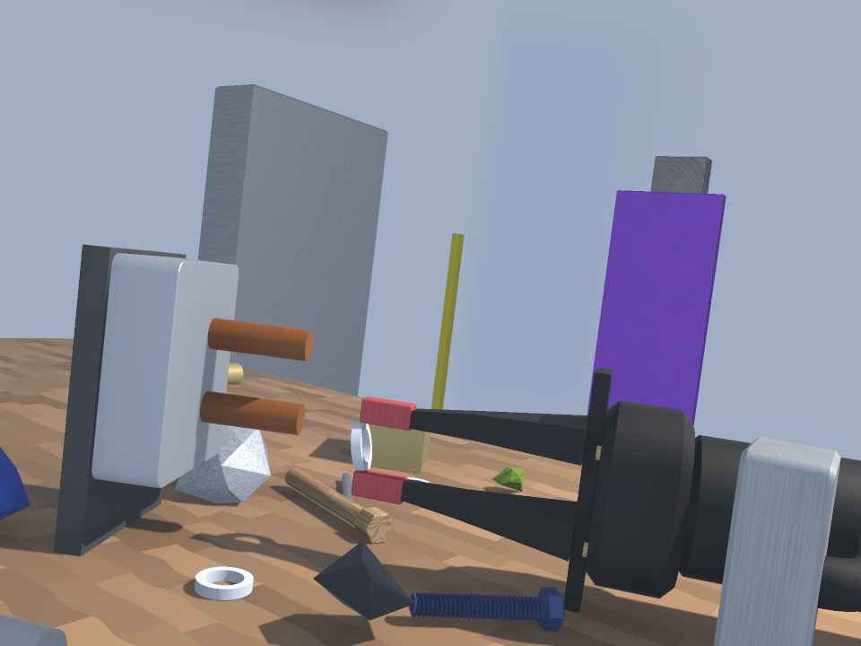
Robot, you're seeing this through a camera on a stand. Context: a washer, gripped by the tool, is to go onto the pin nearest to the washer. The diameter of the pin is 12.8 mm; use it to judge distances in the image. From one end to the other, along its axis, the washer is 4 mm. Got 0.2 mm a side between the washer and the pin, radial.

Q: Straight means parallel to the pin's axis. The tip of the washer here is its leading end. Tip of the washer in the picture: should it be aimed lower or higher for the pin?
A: higher
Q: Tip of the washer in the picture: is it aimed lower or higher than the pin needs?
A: lower
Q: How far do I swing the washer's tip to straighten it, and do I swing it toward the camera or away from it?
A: 5.8°, toward the camera
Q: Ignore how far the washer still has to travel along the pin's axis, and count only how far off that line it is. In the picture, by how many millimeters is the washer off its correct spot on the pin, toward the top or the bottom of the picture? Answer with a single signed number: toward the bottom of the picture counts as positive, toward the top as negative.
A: +7 mm
